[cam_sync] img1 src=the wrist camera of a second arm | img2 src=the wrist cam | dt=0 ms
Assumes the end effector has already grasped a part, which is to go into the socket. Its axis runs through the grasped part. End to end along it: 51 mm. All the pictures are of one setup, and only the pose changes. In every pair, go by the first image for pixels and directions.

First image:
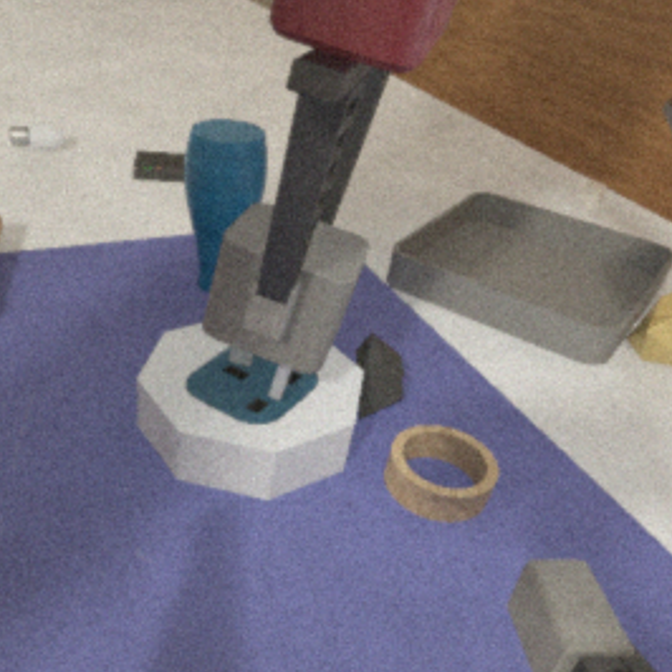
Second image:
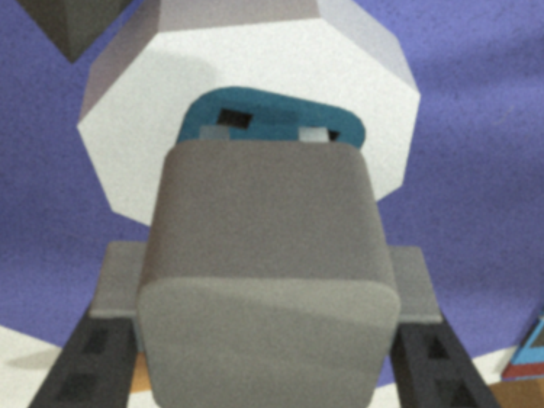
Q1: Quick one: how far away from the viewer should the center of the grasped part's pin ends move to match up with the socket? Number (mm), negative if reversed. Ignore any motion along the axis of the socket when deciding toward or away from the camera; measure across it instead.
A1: -1

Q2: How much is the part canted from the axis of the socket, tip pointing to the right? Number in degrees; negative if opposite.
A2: -9

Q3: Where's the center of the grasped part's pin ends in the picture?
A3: (259, 369)

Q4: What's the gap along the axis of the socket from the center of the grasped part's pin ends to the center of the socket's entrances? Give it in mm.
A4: 4 mm

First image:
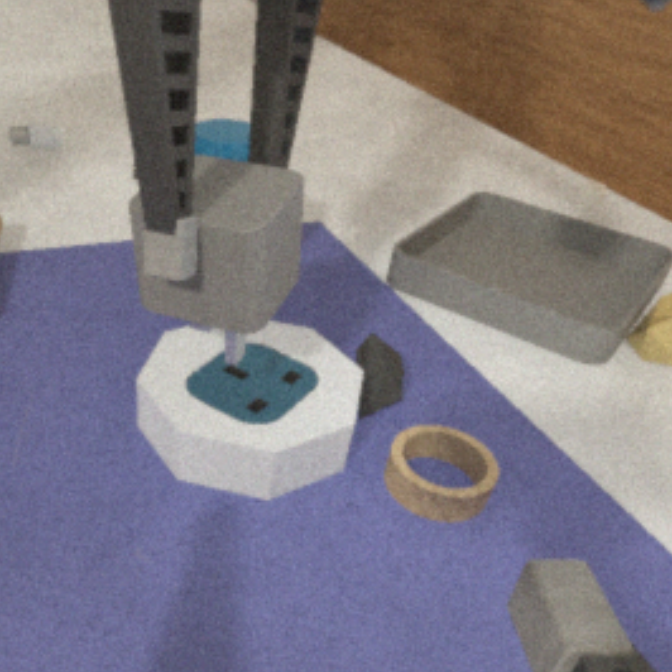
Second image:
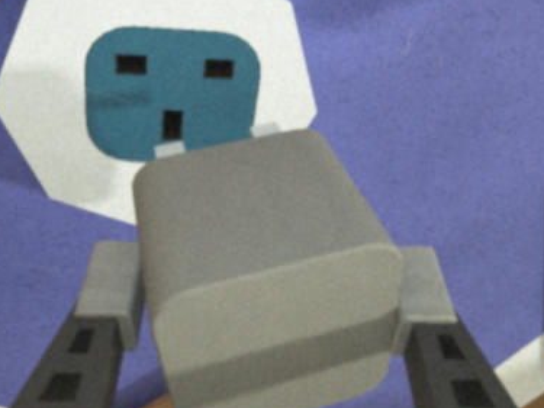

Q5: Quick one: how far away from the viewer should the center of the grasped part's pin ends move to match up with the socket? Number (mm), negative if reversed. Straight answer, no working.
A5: 5

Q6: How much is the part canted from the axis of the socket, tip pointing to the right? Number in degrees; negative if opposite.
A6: 5

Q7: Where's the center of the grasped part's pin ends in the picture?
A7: (222, 333)

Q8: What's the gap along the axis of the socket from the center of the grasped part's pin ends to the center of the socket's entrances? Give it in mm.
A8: 22 mm

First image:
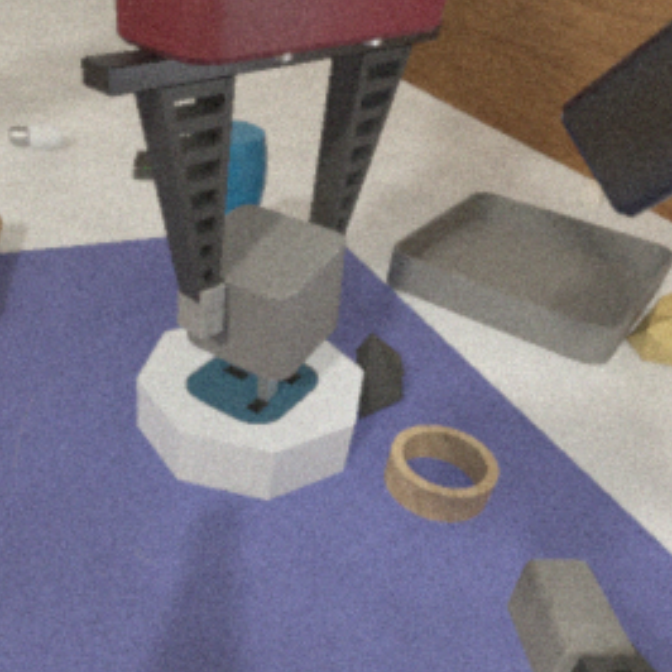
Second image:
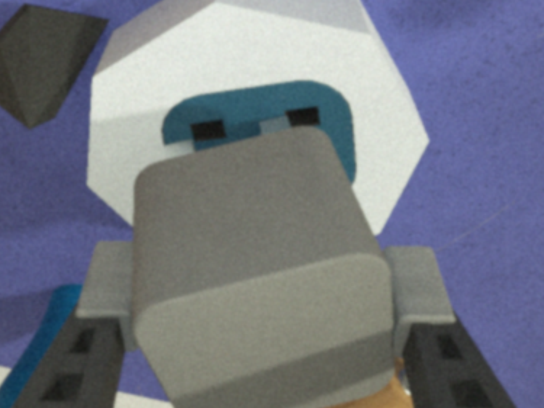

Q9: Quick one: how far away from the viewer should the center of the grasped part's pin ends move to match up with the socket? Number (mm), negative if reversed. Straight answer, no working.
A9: -6

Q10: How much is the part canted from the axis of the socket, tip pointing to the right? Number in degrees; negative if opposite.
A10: 5

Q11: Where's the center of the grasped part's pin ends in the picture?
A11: (262, 366)

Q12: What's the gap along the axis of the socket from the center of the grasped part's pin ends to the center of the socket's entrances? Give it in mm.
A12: 2 mm
